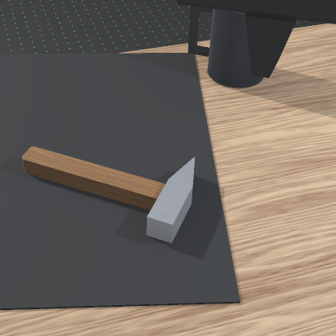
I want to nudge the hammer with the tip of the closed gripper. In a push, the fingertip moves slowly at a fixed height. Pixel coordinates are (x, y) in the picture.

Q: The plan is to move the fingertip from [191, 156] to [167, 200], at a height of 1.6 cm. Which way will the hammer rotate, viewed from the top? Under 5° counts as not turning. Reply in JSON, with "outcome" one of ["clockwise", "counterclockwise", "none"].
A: {"outcome": "clockwise"}
